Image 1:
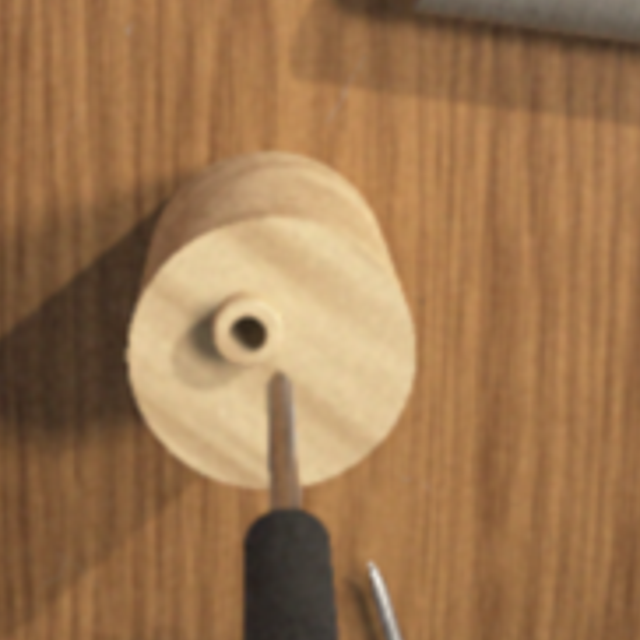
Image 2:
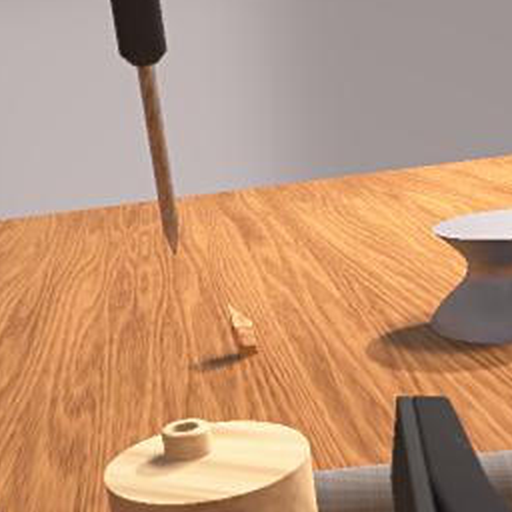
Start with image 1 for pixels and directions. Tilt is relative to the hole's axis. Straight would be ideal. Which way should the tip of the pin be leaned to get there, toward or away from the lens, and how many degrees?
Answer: Away from the lens, 9°

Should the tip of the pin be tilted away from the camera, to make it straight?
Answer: Yes

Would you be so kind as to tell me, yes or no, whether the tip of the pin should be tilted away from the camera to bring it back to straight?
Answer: Yes

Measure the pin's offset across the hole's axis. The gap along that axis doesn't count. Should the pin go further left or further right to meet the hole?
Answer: left

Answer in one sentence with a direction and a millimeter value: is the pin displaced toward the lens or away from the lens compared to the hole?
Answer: It is displaced 5.6 mm toward the lens.

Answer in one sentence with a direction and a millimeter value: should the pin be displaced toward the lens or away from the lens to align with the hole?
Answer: It should be displaced 5.6 mm away from the lens.

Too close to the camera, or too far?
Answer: Too close.
